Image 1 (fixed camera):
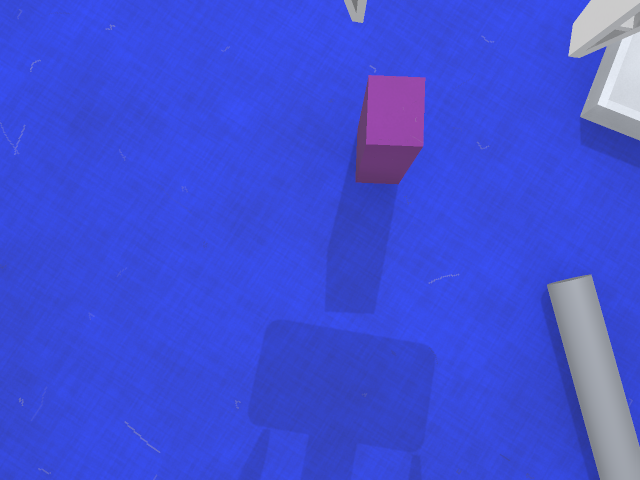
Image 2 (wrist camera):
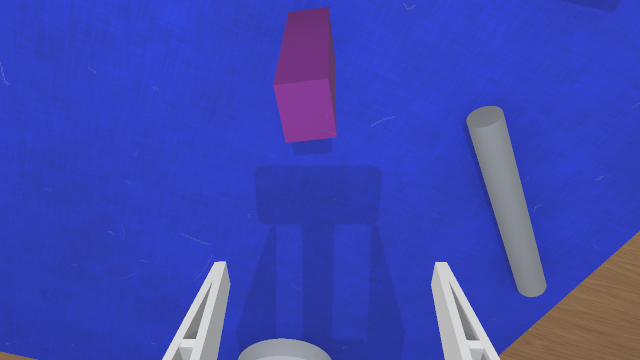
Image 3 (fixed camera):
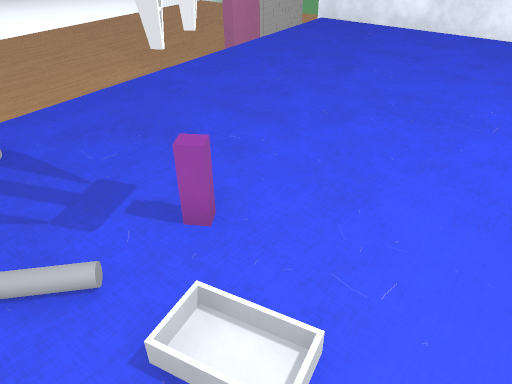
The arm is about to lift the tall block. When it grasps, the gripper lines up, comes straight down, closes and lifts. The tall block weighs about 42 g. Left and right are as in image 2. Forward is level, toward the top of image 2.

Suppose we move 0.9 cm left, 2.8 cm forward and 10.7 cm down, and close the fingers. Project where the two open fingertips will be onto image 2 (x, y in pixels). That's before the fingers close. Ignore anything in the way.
(241, 19) and (372, 18)

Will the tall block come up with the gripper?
No

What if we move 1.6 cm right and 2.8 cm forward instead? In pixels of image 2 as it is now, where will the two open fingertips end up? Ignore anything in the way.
(288, 188) and (527, 187)

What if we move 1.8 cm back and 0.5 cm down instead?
(238, 301) and (420, 302)
